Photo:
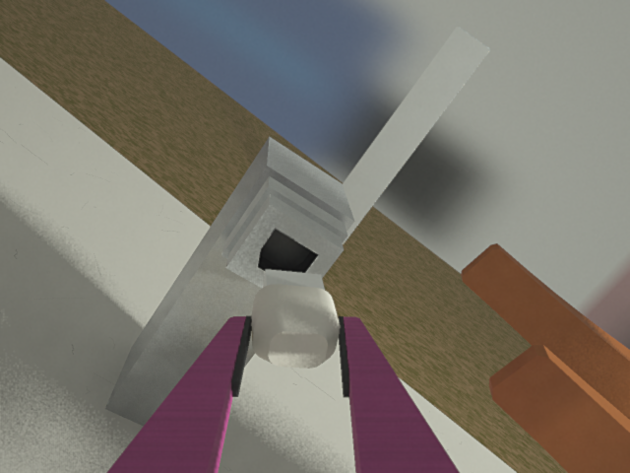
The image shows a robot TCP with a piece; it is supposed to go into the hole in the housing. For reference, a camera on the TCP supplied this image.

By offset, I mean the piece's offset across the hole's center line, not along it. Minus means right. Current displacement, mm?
-1.4 mm
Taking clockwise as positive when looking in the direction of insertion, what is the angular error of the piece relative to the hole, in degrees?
-25°
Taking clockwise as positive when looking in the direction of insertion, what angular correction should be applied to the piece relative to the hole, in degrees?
25°
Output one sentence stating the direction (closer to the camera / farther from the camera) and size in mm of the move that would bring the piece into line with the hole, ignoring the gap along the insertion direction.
Move it 1.2 mm closer to the camera.
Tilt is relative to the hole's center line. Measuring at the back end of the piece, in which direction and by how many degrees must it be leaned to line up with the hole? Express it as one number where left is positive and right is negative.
+3°
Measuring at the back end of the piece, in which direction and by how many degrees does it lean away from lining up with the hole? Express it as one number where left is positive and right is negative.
-3°
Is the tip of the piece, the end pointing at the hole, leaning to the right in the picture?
No
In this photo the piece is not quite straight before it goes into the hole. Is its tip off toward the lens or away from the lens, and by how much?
Toward the lens, 2°
